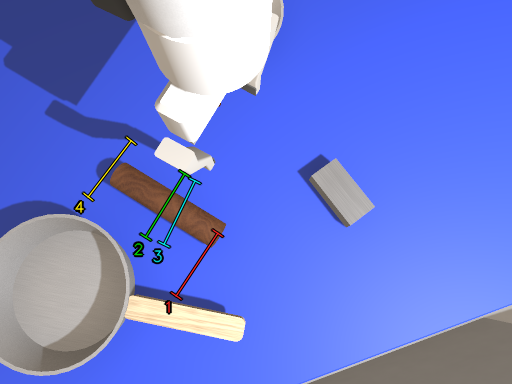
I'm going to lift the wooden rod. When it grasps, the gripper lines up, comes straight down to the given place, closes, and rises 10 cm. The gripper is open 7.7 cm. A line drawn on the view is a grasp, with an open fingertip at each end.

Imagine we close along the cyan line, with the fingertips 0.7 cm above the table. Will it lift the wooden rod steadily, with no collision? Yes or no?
Yes
